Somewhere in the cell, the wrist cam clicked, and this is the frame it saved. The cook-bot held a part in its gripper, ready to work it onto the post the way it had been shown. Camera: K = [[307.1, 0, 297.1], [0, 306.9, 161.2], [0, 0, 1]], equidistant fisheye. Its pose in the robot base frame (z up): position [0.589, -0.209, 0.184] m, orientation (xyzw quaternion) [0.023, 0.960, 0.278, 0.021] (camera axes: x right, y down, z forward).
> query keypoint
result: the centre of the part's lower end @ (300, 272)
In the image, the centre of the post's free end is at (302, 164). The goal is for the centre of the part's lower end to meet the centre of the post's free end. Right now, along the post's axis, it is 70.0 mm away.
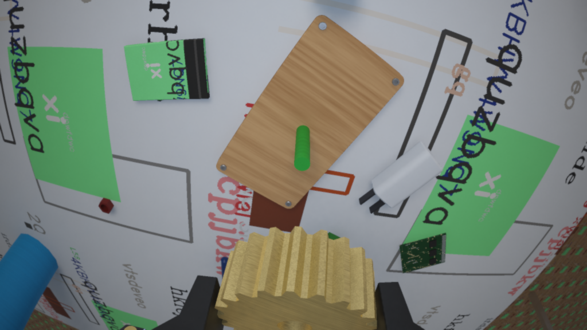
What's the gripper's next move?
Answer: Tilt the part's rear end 4 degrees to the right and 6 degrees nearer to the camera, pivoting on its leading end. Then slide it straight on.
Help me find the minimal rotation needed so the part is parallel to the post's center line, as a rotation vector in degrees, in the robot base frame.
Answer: [6, -4, 0]
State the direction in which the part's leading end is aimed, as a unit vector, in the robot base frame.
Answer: [-0.07, -0.10, -0.99]
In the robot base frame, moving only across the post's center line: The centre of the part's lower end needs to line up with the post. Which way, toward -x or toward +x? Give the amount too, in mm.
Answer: 0.6 mm +x
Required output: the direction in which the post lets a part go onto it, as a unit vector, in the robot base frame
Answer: [0.00, 0.00, -1.00]
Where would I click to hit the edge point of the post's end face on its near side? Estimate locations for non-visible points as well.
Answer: (302, 157)
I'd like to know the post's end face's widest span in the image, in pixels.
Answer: 16
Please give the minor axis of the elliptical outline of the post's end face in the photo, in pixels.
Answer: 14
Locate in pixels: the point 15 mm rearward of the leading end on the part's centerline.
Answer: (296, 309)
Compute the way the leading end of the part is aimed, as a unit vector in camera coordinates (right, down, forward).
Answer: [0.10, -0.62, 0.78]
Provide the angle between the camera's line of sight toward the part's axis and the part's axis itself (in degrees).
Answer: 59
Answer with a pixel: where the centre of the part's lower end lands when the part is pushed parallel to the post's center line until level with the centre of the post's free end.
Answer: (303, 165)
